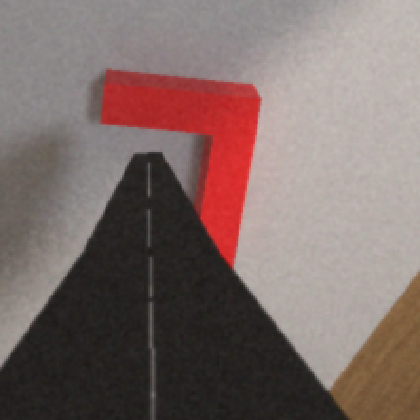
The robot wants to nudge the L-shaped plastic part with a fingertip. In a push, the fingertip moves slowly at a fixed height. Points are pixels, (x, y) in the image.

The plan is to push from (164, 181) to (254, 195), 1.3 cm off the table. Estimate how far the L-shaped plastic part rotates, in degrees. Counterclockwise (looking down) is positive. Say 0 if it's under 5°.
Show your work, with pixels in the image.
In the image, it goes mostly right.
The center of mass is at (199, 149).
The push's line passes below the center of mass.
Pushing right, below the center of mass, turns it counterclockwise.
Answer: 23
